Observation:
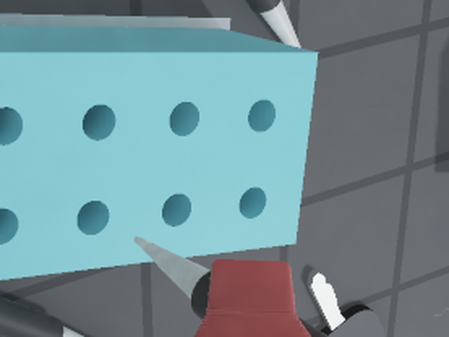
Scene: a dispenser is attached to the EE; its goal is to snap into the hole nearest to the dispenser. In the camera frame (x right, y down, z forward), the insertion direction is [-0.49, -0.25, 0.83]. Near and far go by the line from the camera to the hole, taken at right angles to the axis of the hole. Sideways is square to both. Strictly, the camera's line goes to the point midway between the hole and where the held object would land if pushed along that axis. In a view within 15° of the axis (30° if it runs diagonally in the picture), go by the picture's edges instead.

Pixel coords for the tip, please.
(136, 239)

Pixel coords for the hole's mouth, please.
(93, 217)

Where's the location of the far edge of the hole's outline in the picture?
(105, 226)

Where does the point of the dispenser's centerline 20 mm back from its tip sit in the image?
(192, 278)

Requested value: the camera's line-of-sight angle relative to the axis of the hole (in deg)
32°

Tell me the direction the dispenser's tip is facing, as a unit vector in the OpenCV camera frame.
[-0.49, -0.28, 0.82]

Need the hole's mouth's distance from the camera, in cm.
19.9 cm

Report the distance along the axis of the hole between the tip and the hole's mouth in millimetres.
17 mm

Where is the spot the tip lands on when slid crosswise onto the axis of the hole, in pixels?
(132, 244)
